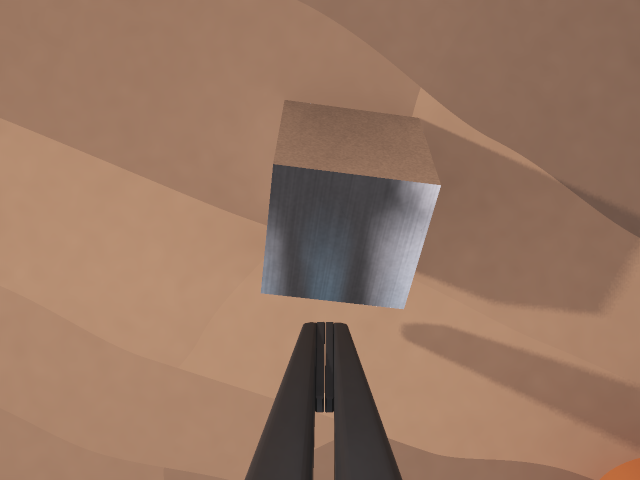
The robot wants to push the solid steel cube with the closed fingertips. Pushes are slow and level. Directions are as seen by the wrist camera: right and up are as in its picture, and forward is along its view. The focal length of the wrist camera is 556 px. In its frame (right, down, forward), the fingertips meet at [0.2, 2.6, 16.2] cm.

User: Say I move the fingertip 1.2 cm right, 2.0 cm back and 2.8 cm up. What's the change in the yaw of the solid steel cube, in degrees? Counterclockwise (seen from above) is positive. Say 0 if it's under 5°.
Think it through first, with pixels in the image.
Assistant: The push goes from [325, 328] to [374, 233].
In the image, it goes mostly up.
The center of mass is at [342, 202].
The push's line passes right of the center of mass.
Pushing up, right of the center of mass, turns it counterclockwise.
Answer: 14

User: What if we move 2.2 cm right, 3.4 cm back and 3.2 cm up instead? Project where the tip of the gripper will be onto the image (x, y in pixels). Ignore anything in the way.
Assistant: [421, 211]
